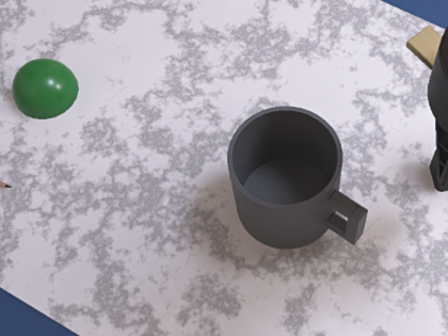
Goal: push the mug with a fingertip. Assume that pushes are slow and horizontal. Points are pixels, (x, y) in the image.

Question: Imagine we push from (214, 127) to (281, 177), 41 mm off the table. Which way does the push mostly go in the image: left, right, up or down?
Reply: right

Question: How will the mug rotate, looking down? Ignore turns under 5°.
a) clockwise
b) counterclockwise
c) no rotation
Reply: c
